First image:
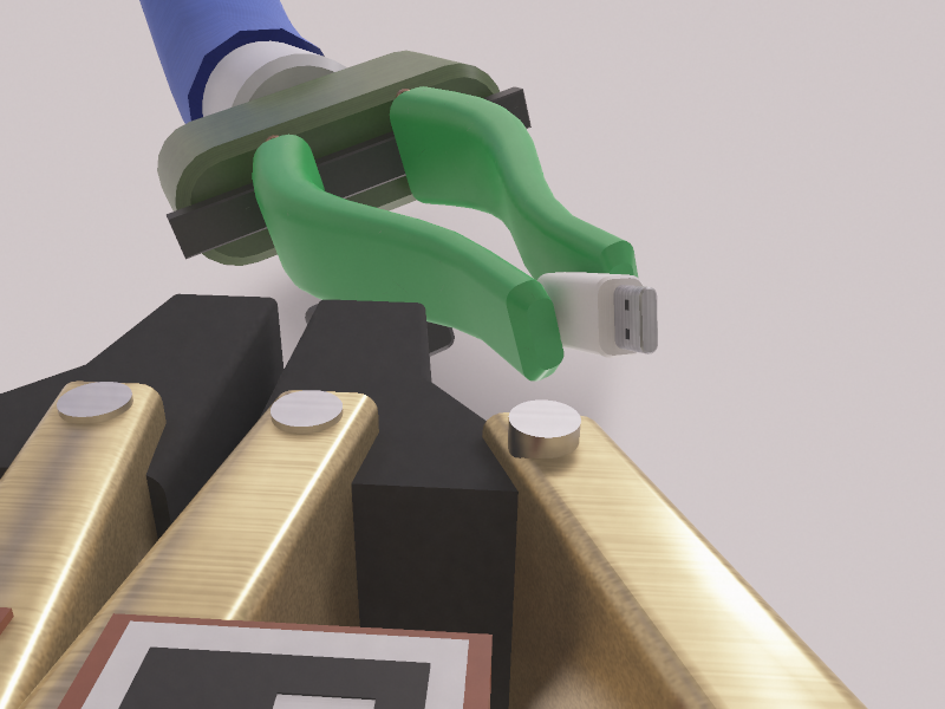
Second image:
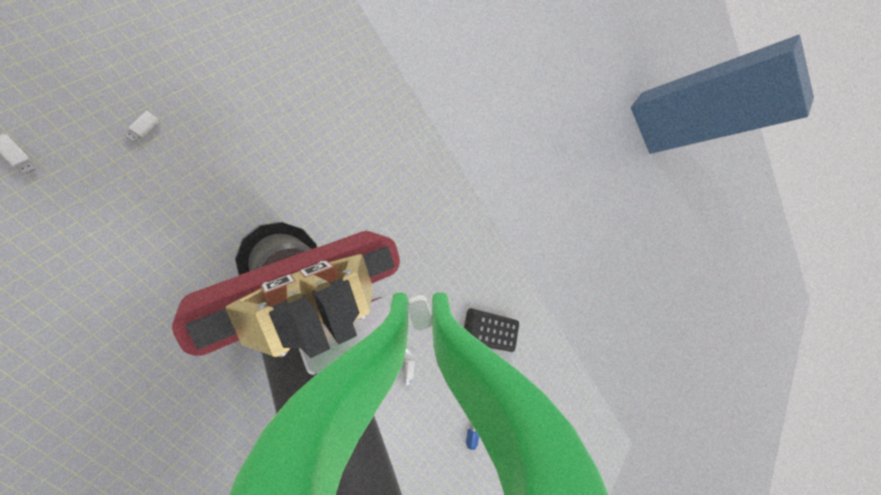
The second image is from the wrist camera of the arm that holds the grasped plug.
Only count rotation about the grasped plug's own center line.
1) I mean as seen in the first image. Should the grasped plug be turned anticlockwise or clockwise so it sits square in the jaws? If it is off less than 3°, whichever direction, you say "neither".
anticlockwise

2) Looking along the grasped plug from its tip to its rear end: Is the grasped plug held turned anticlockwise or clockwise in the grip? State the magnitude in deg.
18° clockwise

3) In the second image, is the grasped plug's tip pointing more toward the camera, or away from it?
away

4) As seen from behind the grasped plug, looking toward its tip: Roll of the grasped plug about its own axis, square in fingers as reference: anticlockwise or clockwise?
anticlockwise
